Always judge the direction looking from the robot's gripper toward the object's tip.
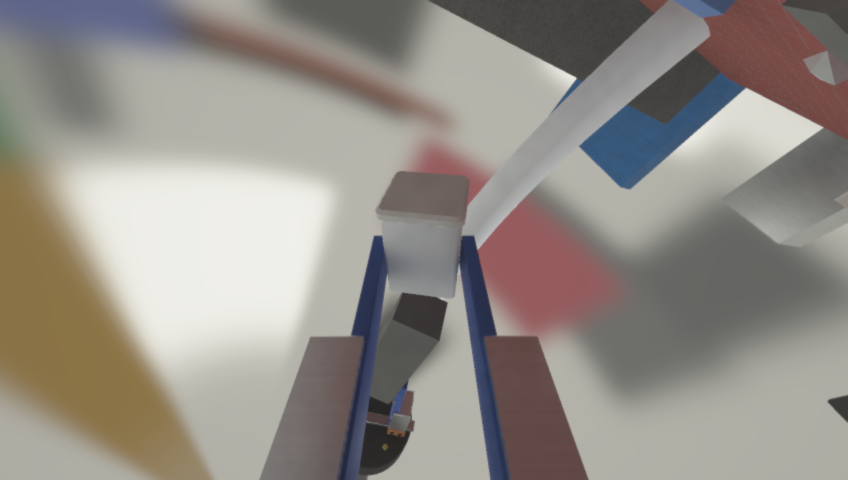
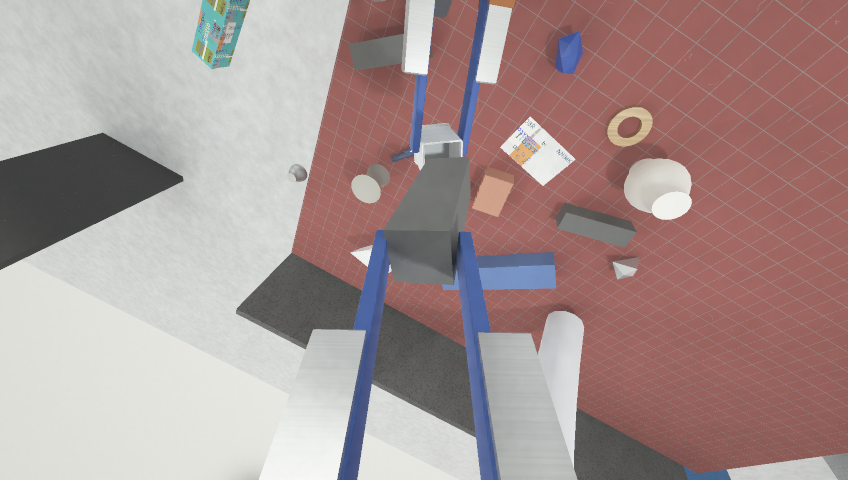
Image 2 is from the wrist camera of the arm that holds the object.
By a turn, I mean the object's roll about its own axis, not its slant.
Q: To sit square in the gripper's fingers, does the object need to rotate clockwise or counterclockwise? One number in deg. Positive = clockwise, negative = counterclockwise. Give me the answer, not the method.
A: 7

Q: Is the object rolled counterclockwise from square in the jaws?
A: Yes
